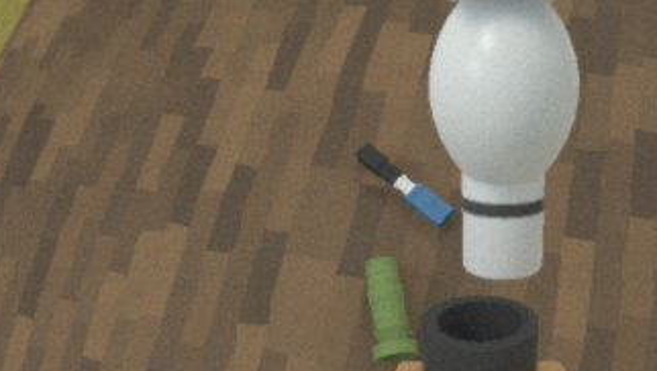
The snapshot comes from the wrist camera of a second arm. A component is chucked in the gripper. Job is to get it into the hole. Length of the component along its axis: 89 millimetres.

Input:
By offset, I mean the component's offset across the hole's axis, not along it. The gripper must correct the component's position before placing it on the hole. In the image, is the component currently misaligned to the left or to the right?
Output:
To the right
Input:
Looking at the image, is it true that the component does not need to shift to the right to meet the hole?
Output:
Yes
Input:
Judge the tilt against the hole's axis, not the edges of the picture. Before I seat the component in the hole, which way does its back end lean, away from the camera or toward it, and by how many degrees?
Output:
Away from the camera, by 3.1 degrees.
